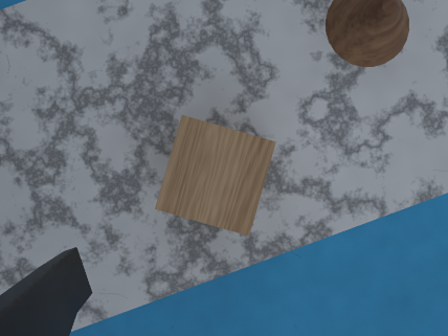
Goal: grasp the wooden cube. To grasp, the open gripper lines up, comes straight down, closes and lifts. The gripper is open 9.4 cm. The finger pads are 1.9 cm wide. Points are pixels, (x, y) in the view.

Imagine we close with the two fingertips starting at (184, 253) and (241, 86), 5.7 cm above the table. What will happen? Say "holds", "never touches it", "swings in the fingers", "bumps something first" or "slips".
never touches it
